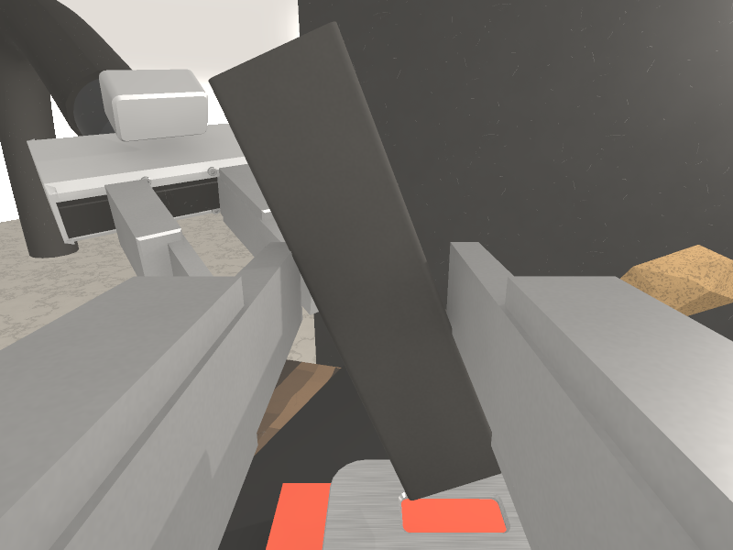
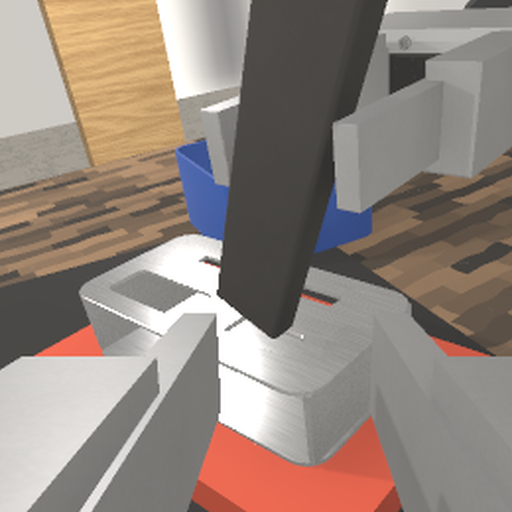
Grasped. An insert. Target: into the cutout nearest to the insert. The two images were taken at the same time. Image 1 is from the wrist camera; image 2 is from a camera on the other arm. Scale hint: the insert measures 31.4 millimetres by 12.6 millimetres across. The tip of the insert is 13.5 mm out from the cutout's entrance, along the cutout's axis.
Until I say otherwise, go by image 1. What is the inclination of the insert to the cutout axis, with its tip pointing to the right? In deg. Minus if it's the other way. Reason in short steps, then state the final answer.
Tip at (453, 471)
50 mm back along its center line: (397, 340)
If it were straight, that would be at (464, 330)
The difference has a component of 65.3 px to the left
At about 3.57 px/mm, that's 65.3 / 3.57 = 18.3 mm
Its back end leans asin(18.3 / 50) = 21° that way, so its tip points to the right
=> 21
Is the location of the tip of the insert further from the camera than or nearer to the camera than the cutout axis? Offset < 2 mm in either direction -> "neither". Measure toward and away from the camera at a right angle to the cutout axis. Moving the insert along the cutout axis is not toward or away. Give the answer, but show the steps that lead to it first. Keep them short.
Image 1: tip at (453, 471), cutout at (452, 511)
Image 2: tip at (254, 309), cutout at (263, 333)
Let g be the gap along the axis, d the offset away from image 1's camera, and s the offset to the right in image 1
s ≈ -0.7 mm
In image 1 it looks 11.1 mm out along the axis: 0.68 g + 0.74 d = 11.1
In image 2 it looks 10.1 mm out along the axis: 0.83 g - 0.28 d + 0.48 s = 10.1
Solving: g = 13.5 mm, d = 2.6 mm
=> Further
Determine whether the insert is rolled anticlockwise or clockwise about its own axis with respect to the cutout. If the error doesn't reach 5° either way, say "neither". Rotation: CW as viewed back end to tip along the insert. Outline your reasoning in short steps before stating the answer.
Across its tip, its midline runs from (407, 486) to (500, 456)
Matched to the cutout, that would run from (407, 486) to (500, 456)
So it's rolled about 0°
=> neither
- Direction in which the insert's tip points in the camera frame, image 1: [0.37, 0.88, 0.29]
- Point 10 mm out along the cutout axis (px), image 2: (260, 313)
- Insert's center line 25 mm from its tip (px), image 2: (264, 261)
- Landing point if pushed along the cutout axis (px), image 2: (258, 337)
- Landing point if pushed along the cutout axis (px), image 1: (450, 504)
